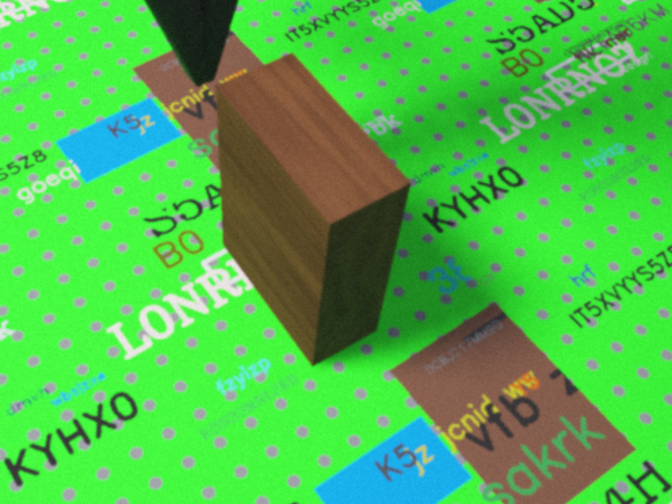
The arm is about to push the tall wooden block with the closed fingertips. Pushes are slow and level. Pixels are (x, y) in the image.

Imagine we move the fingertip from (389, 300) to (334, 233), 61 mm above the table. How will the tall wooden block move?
It slides along with almost no turn.

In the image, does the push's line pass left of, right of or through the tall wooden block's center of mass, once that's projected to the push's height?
Through it

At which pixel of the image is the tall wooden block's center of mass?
(302, 218)

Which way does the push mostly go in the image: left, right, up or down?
up
